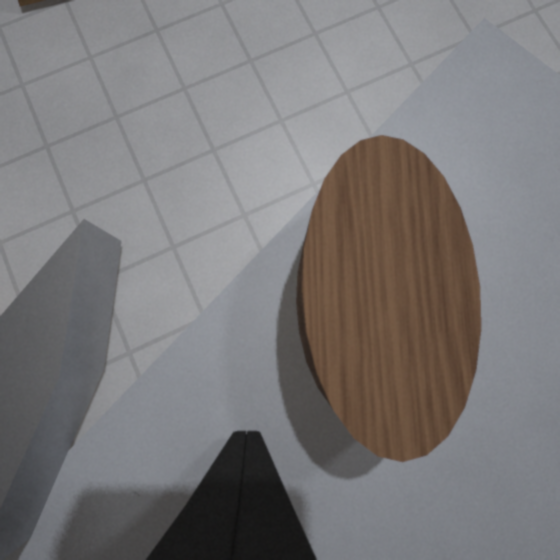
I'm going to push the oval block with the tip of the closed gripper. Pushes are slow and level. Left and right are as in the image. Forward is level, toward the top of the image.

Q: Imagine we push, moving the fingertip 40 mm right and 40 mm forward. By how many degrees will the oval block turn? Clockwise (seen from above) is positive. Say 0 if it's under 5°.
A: -20
